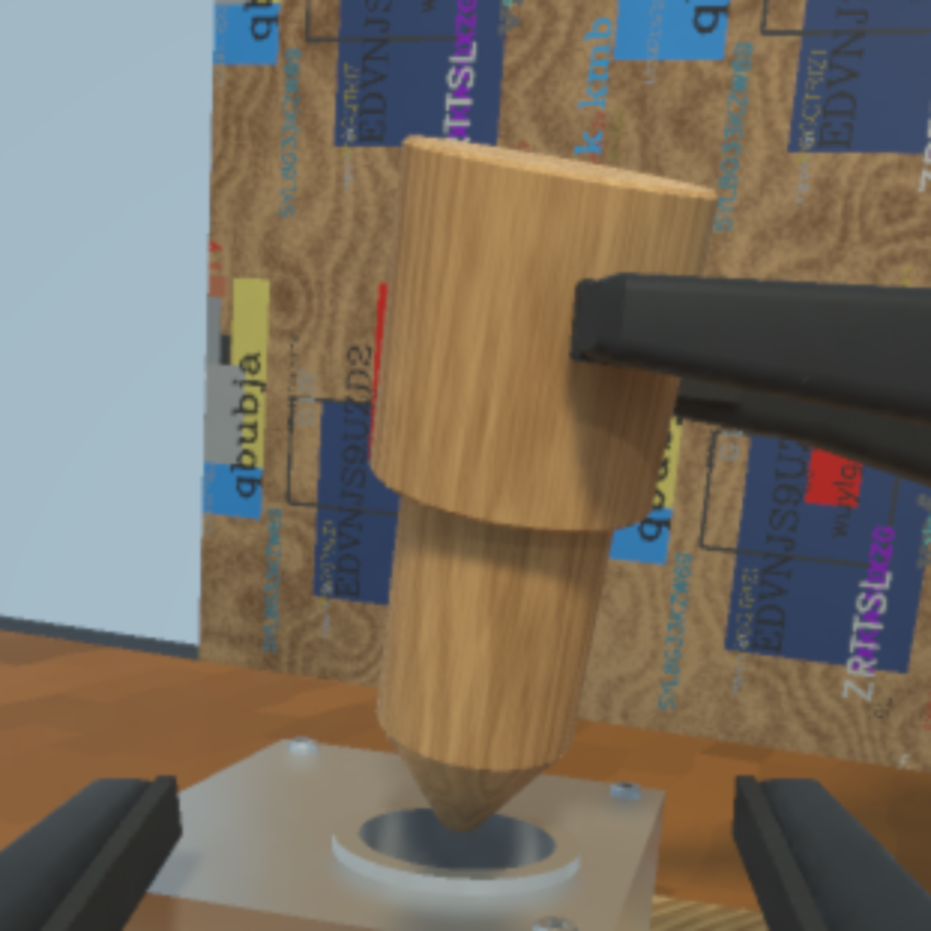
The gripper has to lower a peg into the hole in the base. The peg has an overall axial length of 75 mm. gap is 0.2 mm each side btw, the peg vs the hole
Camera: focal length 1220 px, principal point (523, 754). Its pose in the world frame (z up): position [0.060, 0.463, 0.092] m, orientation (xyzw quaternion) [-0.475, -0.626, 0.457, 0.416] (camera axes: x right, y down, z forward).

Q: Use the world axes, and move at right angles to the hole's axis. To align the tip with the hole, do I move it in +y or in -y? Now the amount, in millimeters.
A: 0.8 mm +y

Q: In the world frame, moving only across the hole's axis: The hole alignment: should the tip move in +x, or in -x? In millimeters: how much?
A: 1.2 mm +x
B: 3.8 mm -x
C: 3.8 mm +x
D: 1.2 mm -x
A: C

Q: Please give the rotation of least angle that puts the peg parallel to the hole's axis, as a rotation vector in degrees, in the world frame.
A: [7, -13, 0]

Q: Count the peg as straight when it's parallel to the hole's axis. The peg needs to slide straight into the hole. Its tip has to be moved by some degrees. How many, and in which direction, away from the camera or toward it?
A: 14 degrees, toward the camera.

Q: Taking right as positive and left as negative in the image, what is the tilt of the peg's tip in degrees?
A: -4°

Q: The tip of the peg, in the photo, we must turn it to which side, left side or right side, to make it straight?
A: right

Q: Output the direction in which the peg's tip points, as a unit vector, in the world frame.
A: [-0.23, -0.12, -0.97]

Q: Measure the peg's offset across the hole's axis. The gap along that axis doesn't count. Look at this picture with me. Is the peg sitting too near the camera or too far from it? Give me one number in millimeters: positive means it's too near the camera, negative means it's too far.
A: -3.9 mm

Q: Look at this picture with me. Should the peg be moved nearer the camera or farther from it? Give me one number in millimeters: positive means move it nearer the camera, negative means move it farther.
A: +3.9 mm

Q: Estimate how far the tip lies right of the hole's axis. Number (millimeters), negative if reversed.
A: 0.1
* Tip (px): (459, 821)
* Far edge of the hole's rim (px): (460, 809)
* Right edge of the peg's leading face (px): (479, 824)
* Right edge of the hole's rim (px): (556, 844)
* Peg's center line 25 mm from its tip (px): (488, 639)
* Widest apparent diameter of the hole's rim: 198 px
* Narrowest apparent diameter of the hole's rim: 60 px
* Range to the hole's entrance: 15.0 cm
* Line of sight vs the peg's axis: 59 degrees
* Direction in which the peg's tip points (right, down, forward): [-0.16, 0.87, 0.46]

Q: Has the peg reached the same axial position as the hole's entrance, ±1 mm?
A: Yes
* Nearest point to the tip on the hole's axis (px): (458, 830)
